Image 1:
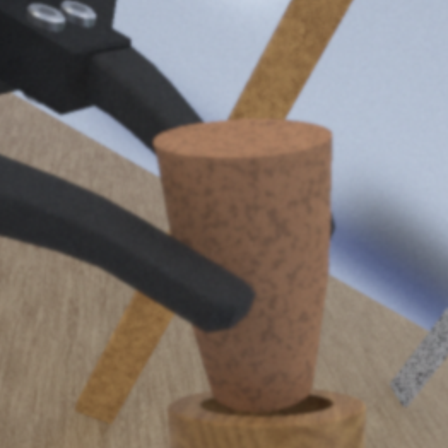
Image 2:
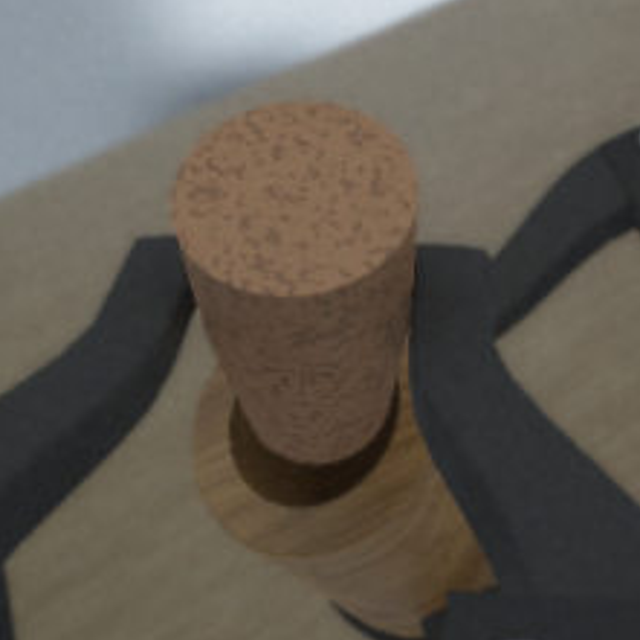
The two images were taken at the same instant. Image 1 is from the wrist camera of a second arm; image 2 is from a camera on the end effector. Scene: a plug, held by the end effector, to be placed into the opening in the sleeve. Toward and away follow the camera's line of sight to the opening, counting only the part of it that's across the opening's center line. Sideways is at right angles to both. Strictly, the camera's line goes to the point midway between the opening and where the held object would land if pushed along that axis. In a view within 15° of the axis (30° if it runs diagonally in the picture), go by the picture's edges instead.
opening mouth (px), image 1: [267, 403]
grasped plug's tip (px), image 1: [262, 384]
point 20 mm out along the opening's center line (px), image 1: [265, 278]
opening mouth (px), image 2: [312, 411]
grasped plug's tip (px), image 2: [318, 395]
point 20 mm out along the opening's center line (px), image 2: [235, 341]
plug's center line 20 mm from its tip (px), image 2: [306, 296]
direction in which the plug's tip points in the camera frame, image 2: [0.03, 0.71, 0.70]
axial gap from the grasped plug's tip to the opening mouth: 3.5 mm
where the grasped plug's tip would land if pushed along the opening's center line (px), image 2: [330, 407]
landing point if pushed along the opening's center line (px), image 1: [262, 405]

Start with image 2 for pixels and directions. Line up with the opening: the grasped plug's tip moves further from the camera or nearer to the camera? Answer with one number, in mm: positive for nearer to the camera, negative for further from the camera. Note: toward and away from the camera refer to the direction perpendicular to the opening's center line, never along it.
-1.4

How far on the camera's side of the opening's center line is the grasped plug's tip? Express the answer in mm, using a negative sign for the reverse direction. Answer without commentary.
1.4

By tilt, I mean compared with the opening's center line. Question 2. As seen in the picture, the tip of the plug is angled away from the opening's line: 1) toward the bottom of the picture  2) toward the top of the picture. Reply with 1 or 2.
1

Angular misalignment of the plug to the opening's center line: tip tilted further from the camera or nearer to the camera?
further

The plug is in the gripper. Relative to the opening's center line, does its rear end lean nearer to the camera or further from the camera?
nearer
